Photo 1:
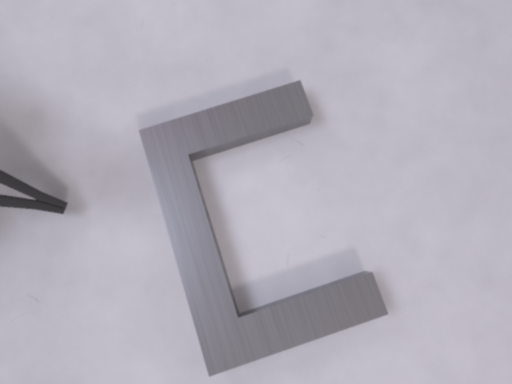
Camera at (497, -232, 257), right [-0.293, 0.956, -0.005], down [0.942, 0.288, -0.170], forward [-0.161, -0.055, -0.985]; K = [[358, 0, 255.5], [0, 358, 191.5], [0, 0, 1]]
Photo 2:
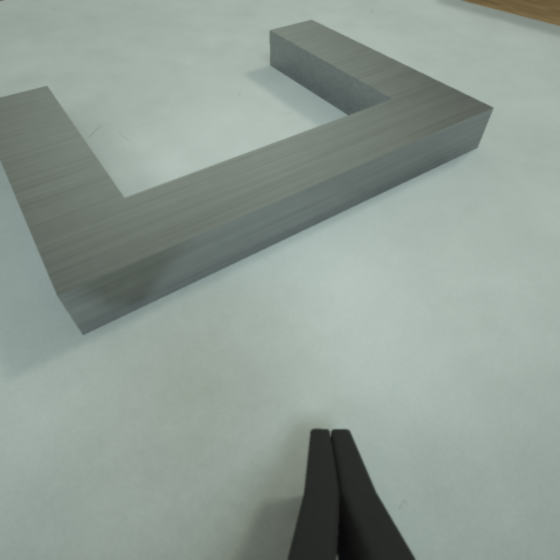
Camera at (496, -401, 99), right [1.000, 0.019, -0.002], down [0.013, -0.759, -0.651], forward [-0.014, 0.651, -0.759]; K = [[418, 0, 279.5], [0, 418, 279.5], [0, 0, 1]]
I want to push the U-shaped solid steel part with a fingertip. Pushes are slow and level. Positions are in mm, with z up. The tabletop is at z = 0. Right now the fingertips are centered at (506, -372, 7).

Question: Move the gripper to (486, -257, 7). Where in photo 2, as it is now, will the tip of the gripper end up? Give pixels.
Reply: (260, 155)

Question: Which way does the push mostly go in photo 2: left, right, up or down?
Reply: up

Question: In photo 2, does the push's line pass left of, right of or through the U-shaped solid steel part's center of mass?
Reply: Through it

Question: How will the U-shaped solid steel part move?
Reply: It slides along with almost no turn.

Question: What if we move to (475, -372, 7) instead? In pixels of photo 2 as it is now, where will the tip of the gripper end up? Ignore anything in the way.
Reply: (183, 458)

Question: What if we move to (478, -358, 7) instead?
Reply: (205, 397)
